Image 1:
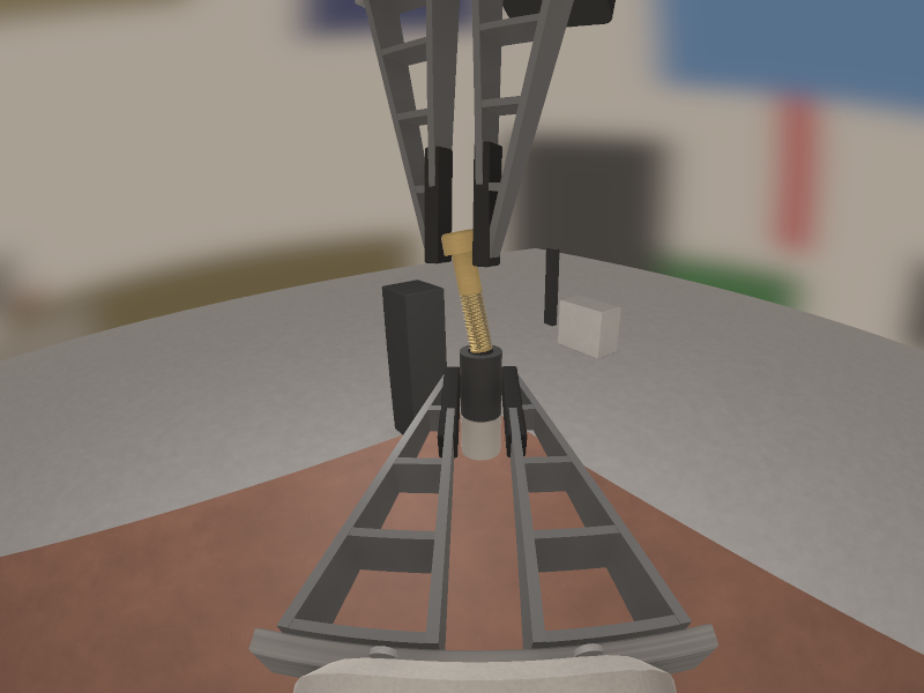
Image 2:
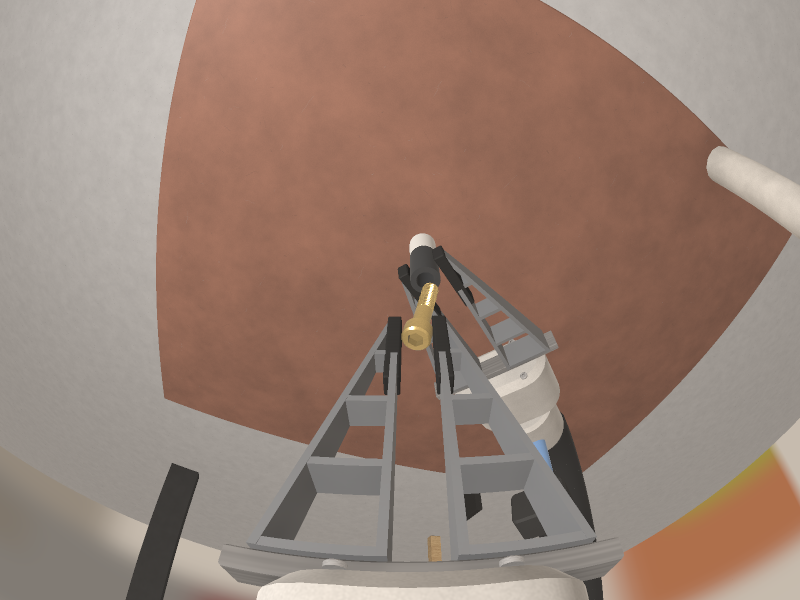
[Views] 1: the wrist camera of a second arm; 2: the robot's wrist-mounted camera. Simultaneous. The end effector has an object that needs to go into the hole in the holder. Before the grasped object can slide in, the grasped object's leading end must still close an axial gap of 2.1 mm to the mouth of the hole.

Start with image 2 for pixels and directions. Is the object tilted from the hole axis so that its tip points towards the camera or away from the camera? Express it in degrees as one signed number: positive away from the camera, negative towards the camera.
+1

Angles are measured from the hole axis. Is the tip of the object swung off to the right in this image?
Yes.

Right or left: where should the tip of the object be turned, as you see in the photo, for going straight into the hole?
left

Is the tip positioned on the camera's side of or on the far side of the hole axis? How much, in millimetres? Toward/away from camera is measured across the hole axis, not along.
Far side, 4.1 mm

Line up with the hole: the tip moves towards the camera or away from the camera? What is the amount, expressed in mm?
Towards, 4.1 mm

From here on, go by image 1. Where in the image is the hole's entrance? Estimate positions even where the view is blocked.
(480, 350)

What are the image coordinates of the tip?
(481, 349)

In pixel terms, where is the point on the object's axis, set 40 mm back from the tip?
(459, 232)

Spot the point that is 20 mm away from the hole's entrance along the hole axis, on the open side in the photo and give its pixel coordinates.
(480, 294)

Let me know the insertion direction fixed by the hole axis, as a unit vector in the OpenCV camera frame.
[0.02, 0.94, 0.34]

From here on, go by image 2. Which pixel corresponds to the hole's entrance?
(425, 280)

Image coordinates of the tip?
(430, 289)

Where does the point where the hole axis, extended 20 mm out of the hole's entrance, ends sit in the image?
(427, 303)

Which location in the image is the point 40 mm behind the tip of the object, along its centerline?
(415, 339)

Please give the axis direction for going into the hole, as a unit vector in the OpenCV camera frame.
[0.01, -0.55, 0.84]

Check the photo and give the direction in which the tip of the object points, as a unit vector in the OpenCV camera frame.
[0.22, -0.53, 0.82]

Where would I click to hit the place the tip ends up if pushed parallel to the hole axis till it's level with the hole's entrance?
(430, 287)

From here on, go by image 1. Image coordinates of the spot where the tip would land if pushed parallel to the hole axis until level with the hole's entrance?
(481, 355)

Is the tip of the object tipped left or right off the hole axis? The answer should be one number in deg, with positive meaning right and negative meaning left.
+10

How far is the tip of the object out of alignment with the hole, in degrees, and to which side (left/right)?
10 degrees, right

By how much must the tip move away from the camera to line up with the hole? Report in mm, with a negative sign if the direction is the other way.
+4.6

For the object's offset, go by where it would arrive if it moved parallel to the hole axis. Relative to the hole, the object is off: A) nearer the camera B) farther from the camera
A
